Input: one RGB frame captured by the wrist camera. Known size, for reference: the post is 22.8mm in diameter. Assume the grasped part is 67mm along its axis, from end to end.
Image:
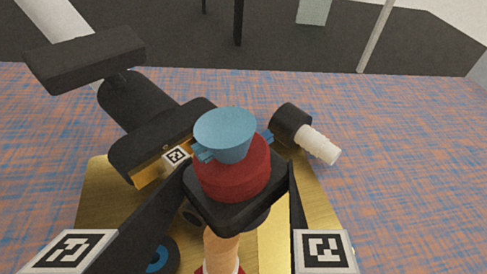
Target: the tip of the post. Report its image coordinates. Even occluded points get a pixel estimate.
[221, 234]
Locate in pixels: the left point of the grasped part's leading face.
[214, 206]
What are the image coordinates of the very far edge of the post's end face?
[223, 217]
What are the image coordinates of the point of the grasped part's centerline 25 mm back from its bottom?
[238, 181]
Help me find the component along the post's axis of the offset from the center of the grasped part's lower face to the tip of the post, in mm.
21.3 mm
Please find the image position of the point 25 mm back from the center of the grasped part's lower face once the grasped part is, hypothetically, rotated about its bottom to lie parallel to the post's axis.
[246, 182]
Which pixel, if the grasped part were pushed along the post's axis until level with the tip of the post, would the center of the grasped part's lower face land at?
[241, 220]
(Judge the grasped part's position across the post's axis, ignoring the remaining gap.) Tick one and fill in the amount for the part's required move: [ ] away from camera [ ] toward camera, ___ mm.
Toward camera, 9.3 mm
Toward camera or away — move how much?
9.3 mm toward the camera.
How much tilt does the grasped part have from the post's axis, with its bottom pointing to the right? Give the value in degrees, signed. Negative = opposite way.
10
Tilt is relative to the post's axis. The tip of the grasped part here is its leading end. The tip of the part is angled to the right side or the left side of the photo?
It is angled to the right side.
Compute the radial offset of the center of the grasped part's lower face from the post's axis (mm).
14.8 mm
